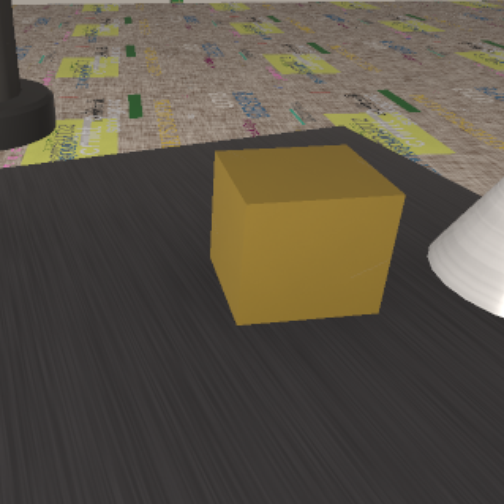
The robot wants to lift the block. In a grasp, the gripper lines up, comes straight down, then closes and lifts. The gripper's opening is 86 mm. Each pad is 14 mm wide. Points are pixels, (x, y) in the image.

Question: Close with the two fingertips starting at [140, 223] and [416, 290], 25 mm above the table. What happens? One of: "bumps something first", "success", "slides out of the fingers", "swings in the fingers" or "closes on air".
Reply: slides out of the fingers
